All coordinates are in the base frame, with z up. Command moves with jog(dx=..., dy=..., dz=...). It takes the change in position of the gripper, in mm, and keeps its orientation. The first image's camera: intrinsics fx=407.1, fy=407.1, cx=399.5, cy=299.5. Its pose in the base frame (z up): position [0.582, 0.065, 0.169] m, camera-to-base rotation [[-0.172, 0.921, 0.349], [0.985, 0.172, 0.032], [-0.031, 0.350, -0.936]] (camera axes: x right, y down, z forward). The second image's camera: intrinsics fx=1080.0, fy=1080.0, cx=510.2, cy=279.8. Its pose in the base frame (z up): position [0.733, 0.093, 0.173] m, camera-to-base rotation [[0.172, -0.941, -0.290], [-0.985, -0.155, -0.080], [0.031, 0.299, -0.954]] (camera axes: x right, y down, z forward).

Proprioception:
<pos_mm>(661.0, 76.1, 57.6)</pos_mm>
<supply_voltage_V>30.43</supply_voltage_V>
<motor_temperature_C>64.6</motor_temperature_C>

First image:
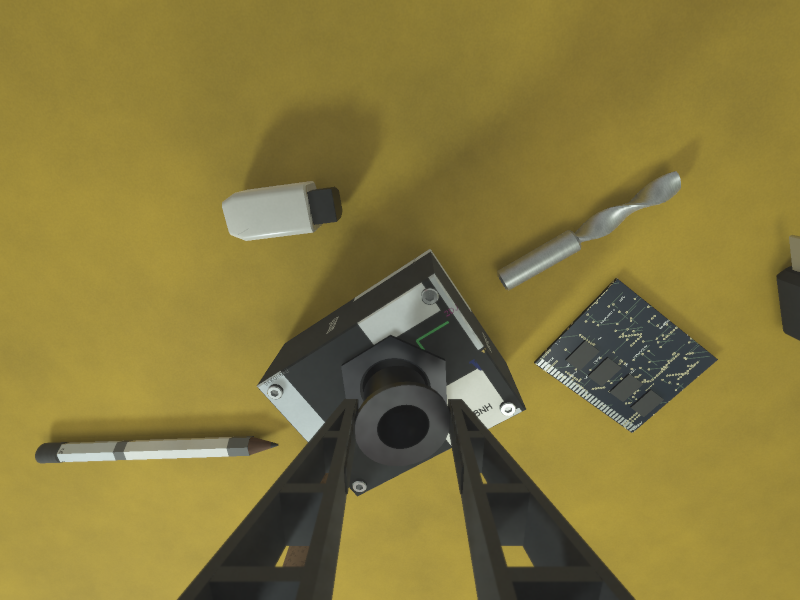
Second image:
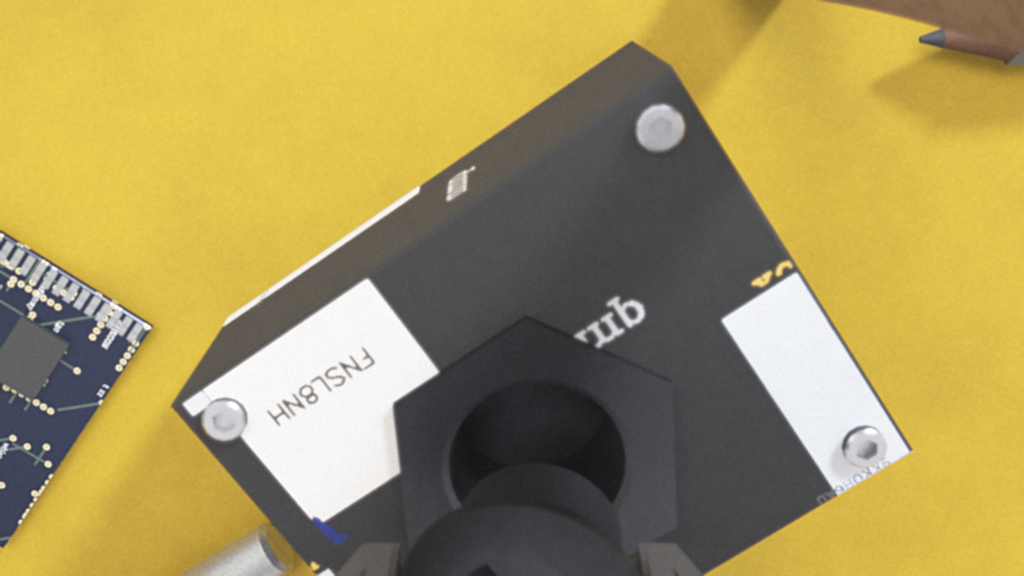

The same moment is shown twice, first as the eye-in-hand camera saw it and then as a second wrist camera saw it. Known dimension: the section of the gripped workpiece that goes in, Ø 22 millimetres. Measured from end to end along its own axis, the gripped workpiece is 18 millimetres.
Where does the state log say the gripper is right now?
(661.0, 76.1, 57.6)
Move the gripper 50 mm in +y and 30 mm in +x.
jog(dx=30.0, dy=50.0, dz=0.0)
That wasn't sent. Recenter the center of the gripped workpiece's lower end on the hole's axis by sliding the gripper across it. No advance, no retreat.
jog(dx=5.0, dy=0.5, dz=0.0)
